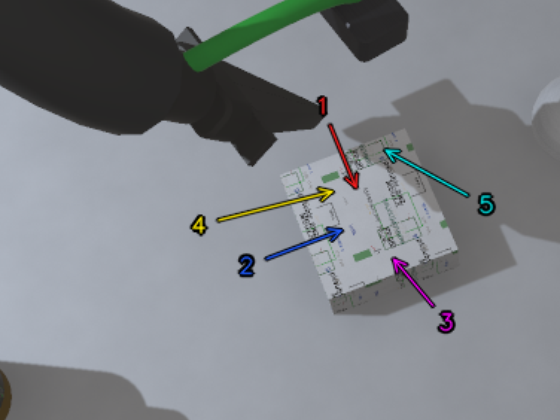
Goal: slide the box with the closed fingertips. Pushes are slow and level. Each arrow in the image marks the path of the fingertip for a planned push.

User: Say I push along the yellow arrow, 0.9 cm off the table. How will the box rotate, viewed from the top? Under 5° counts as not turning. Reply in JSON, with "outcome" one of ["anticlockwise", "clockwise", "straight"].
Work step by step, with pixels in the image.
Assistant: The push goes from [218, 220] to [331, 191].
In the image, it goes mostly right.
The center of mass is at [369, 220]. Projected to the push's height, it's at [370, 224].
The push's line passes above the center of mass.
Pushing right, above the center of mass, turns it clockwise.
Answer: {"outcome": "clockwise"}
